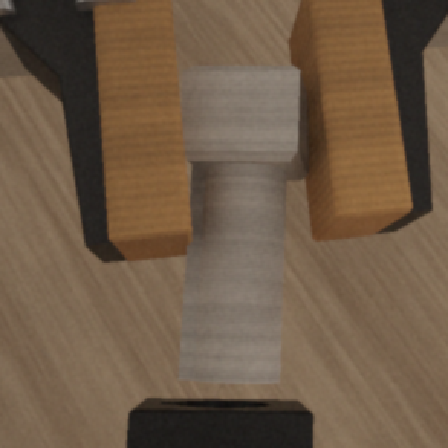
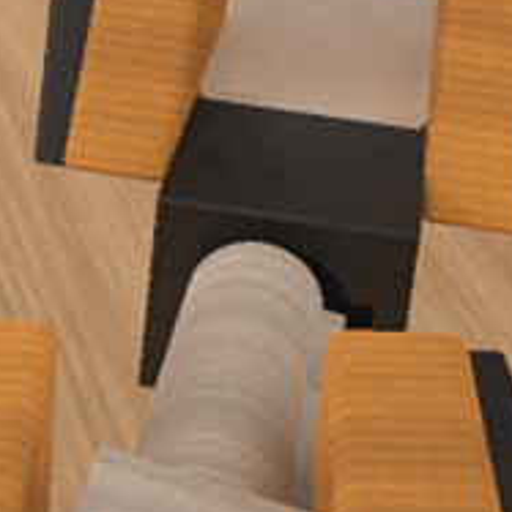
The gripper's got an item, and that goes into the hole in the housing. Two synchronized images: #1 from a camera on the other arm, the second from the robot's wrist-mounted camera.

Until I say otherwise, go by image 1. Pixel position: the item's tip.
[236, 381]

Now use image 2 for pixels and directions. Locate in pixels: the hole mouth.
[275, 314]

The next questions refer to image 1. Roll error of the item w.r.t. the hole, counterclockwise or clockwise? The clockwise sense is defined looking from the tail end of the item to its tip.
Clockwise

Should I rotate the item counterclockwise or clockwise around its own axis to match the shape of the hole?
Counterclockwise

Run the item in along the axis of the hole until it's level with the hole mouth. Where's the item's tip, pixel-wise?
[235, 405]

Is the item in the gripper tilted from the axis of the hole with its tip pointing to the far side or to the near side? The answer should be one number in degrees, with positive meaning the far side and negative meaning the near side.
0

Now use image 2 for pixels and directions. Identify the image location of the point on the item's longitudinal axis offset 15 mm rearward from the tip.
[220, 439]

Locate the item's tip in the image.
[254, 303]

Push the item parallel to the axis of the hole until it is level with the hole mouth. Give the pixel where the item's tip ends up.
[259, 281]

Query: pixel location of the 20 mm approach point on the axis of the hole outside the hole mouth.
[236, 501]

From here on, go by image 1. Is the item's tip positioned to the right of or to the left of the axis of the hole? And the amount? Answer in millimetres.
1.6 mm right

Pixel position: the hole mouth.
[222, 403]

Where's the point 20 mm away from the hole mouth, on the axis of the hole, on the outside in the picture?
[229, 242]

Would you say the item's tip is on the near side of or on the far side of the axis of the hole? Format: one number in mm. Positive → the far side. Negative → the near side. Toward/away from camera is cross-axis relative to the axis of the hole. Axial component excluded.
-2.7

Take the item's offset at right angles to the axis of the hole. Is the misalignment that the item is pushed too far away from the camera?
No

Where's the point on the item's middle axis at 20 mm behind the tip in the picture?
[244, 218]

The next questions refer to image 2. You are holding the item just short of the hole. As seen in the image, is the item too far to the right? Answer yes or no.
No
